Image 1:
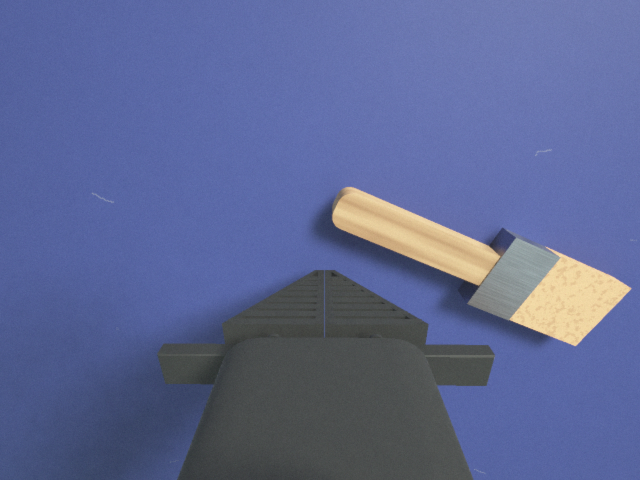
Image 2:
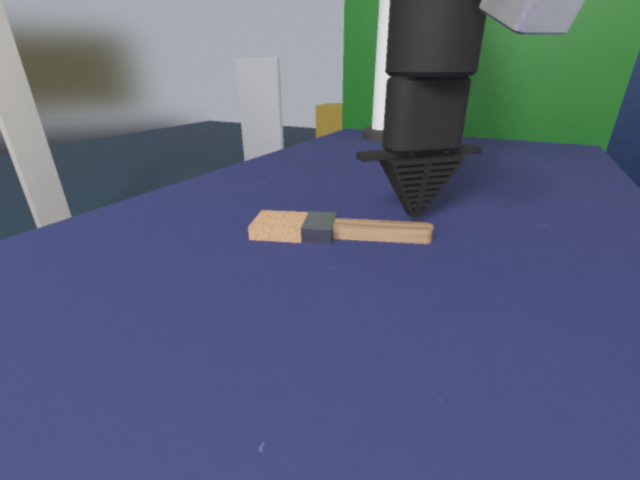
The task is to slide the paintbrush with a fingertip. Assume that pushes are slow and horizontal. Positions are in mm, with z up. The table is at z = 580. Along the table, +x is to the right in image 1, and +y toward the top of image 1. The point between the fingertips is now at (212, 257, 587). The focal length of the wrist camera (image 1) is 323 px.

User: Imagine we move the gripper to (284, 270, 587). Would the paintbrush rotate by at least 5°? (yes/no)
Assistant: yes

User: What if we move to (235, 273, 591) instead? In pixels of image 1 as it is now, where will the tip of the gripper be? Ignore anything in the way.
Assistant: (371, 256)

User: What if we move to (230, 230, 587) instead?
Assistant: (356, 321)

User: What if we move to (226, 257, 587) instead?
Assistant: (352, 279)

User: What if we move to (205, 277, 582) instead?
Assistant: (311, 240)
